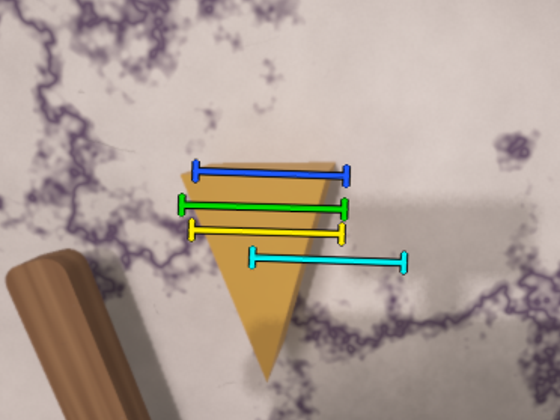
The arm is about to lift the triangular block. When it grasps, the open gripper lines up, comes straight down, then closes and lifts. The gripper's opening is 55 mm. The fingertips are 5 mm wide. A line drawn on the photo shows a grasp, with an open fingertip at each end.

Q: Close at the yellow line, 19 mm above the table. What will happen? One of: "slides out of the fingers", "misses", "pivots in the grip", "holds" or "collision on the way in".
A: holds
